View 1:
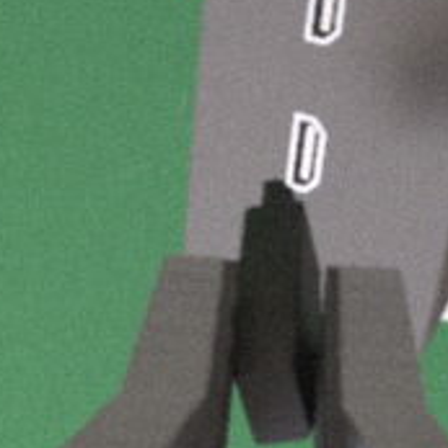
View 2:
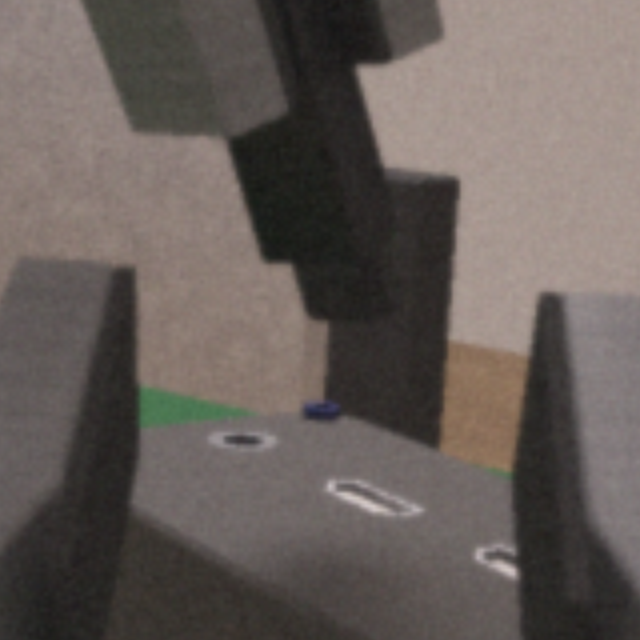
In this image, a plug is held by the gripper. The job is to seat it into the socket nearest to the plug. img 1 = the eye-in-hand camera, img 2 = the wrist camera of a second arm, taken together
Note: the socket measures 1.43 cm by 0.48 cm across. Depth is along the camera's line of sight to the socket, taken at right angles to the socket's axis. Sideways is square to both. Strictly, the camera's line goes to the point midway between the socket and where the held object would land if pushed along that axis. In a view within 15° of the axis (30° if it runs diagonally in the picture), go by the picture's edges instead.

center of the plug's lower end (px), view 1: [285, 212]
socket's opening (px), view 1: [306, 154]
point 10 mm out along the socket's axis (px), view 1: [286, 175]
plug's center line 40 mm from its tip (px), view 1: [275, 368]
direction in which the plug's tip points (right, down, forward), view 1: [0.06, -0.60, 0.80]
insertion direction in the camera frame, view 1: [0.41, -0.48, 0.78]
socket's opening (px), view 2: [368, 497]
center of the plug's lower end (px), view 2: [350, 314]
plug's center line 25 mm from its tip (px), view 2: [297, 128]
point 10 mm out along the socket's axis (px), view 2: [373, 424]
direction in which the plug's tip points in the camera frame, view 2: [0.27, 0.90, 0.34]
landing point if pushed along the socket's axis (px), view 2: [338, 506]
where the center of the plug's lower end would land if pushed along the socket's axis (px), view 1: [336, 155]

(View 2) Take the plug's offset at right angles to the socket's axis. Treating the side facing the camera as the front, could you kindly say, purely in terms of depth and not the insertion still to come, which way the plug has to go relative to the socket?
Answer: Toward the back

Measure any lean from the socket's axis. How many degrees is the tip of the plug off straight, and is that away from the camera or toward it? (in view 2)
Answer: 10°, away from the camera

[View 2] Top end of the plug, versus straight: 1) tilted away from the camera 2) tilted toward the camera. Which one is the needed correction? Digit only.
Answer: 1

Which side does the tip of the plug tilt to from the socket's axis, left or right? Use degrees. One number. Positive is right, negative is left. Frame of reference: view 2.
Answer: 18

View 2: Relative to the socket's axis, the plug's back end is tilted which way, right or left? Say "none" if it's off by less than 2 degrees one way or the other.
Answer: left

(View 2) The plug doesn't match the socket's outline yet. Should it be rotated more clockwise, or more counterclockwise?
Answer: It should be rotated more clockwise.

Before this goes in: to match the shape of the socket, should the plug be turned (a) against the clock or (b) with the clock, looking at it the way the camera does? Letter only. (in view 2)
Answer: b

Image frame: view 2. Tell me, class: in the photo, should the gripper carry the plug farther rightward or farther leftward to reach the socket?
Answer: It should carry it farther rightward.

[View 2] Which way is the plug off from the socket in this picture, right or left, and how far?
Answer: Left, 3.9 mm
